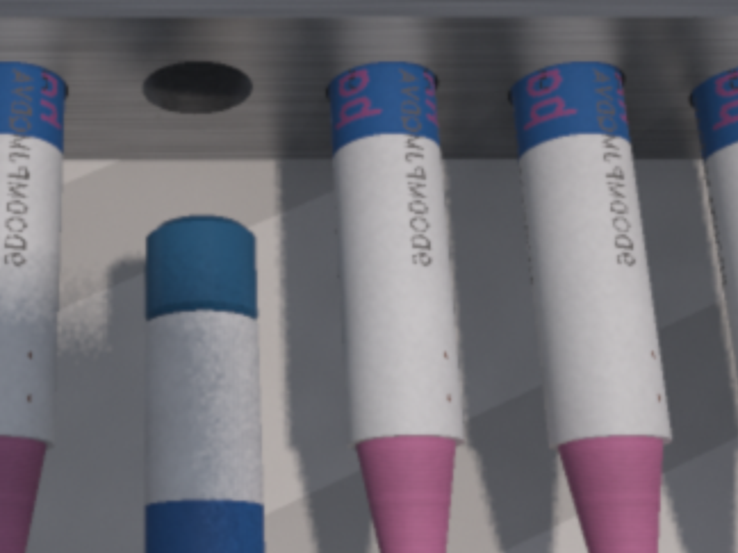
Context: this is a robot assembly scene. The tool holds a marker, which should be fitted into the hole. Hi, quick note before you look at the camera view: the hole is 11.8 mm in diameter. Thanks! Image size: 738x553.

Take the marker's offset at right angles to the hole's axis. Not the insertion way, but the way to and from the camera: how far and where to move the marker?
2 mm farther from the camera

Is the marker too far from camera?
No
